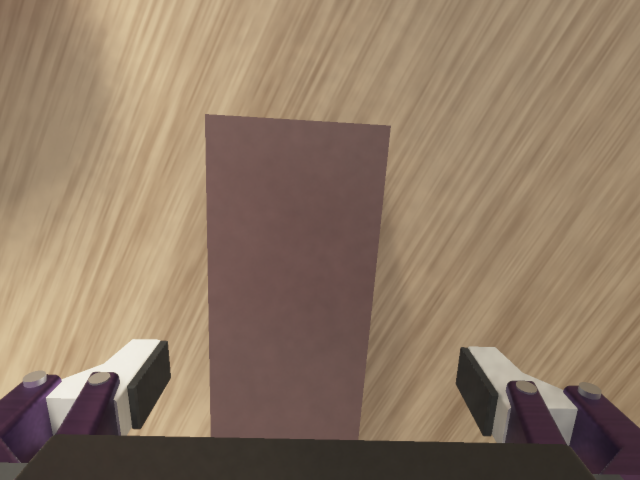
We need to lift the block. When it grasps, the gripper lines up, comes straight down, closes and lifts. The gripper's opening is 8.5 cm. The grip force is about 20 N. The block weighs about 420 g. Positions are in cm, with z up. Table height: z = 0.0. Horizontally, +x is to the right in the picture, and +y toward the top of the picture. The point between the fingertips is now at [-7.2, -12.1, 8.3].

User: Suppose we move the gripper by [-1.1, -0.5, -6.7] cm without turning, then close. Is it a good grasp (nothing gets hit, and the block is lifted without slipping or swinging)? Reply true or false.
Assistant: true
